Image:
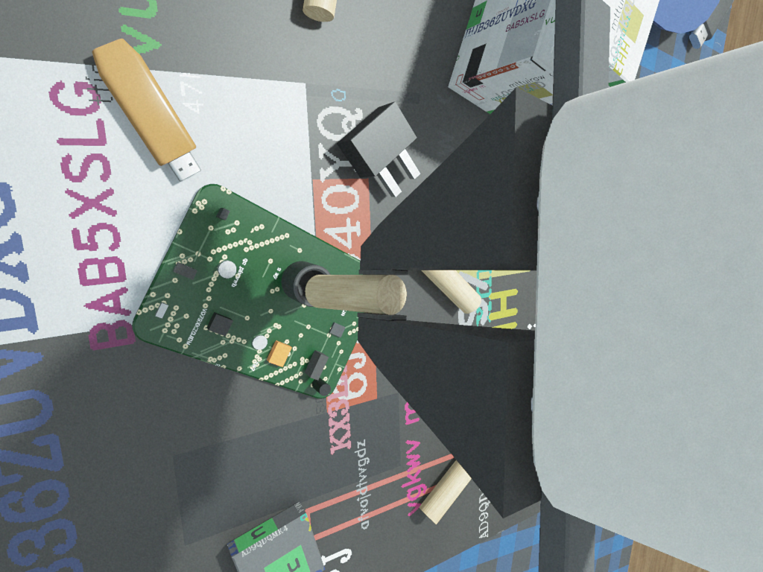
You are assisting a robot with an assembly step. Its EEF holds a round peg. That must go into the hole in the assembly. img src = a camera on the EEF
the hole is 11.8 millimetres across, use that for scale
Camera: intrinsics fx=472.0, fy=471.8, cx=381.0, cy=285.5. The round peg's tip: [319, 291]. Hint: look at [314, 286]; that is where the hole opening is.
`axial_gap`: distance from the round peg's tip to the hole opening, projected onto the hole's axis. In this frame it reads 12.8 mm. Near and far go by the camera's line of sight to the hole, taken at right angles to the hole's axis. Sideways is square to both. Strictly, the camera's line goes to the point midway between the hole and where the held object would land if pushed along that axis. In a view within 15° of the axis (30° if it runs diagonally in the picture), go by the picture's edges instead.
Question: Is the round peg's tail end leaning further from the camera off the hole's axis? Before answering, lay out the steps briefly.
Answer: If it were straight, the round peg would be seen about 25° from end-on
It's seen about 32° from end-on
Its tail end leans 32 - 25 = 7° further from the camera, so its tip points nearer to the camera
So: yes
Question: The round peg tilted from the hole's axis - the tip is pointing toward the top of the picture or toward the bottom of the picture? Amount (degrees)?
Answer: 11 deg down
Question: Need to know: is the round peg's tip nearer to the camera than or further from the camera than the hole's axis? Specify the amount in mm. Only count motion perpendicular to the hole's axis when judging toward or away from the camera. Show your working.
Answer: Tip at [319, 291], hole at [314, 286]
Gap along the axis ≈ 12.8 mm
Pushed straight in, it lands at [306, 285]
Its miss has a component of 7.8 px nearer to the camera
Scale that way ≈ 2.51 px/mm
Offset = 7.8 / 2.51 = 3.1 mm
So: 3.1 mm nearer
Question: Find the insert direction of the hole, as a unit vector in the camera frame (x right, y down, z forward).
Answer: [-0.50, -0.15, 0.85]
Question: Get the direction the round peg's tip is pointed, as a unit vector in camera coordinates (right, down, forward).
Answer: [-0.64, -0.02, 0.77]
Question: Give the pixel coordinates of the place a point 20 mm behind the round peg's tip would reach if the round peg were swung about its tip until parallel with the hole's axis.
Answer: [344, 301]
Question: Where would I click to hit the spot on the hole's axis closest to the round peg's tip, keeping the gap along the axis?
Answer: [328, 292]
